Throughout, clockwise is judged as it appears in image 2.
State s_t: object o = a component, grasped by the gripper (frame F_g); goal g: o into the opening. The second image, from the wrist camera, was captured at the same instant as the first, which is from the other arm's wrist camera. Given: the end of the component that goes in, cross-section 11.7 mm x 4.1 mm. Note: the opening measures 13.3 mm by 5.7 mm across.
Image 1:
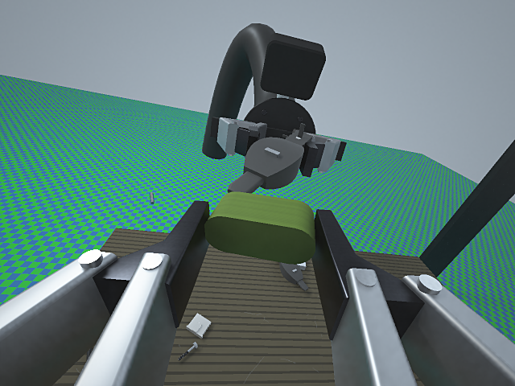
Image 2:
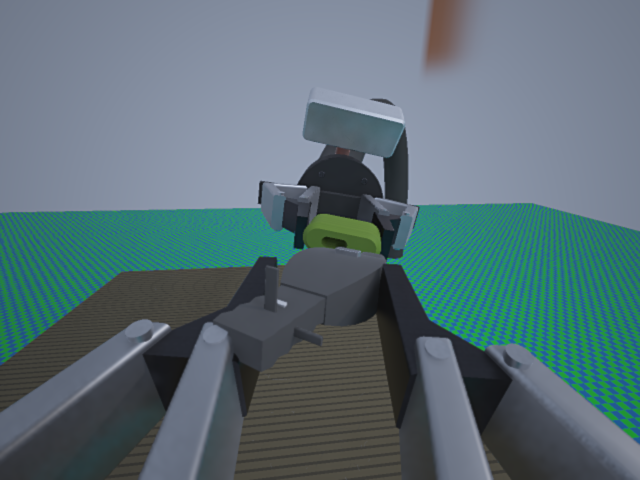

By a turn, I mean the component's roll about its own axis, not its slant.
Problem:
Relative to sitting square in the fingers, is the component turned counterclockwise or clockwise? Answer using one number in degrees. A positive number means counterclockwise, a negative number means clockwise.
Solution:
-2

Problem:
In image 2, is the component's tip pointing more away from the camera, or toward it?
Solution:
away

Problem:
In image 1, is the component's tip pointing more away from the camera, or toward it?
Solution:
toward
